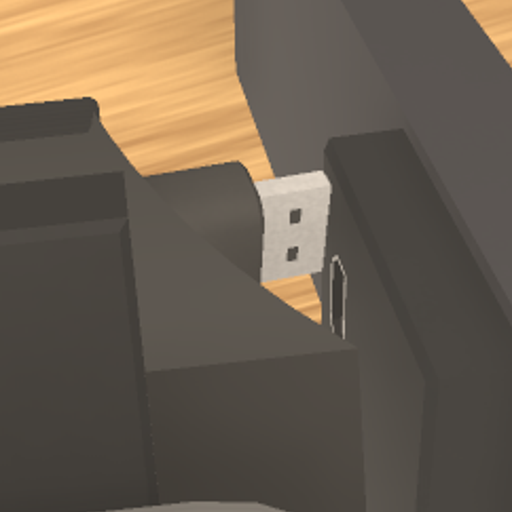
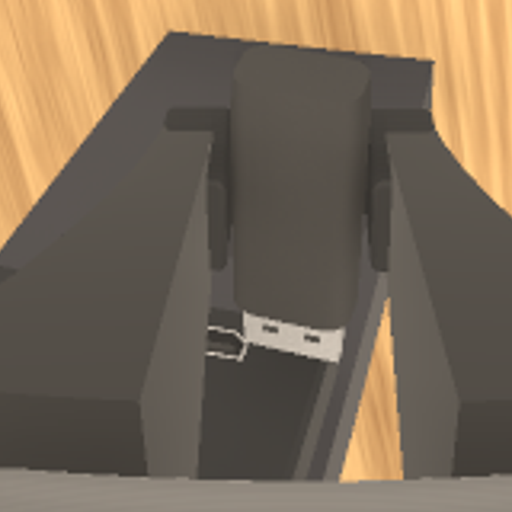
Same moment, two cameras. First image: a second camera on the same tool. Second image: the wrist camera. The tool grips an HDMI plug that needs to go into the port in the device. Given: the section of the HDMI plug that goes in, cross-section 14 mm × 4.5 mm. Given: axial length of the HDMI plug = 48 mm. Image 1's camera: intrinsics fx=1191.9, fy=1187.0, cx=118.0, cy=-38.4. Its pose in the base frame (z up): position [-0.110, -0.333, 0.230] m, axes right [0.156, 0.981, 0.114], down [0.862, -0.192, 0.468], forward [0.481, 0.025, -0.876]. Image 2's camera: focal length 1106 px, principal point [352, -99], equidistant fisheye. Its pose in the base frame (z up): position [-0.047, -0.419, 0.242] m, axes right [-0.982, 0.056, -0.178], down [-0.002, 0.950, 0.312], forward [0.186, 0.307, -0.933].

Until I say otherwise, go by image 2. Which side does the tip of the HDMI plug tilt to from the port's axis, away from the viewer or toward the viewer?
Away

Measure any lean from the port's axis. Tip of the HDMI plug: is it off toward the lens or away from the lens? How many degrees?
Away from the lens, 7°

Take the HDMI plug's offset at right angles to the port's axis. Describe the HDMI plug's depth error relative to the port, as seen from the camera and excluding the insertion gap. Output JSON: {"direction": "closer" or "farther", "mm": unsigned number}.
{"direction": "closer", "mm": 4.0}

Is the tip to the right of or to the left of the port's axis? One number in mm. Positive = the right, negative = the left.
14.4

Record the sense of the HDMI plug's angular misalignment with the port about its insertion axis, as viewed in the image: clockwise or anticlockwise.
clockwise

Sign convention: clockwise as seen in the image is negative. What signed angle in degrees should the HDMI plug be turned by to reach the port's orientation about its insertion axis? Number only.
4
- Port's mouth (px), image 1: [337, 305]
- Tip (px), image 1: [321, 216]
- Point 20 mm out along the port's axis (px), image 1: [182, 326]
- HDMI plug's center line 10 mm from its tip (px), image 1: [241, 230]
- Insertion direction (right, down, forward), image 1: [0.99, -0.11, 0.07]
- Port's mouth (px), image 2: [196, 338]
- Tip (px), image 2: [294, 342]
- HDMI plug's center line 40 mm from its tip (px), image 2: [300, 127]
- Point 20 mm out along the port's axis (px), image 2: [190, 232]
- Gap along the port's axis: 2.3 mm
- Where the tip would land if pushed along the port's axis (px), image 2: [294, 353]
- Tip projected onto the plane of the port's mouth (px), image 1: [339, 213]

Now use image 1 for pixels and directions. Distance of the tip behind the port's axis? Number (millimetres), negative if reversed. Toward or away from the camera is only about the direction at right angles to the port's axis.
-10.3

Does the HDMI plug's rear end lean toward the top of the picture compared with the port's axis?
No
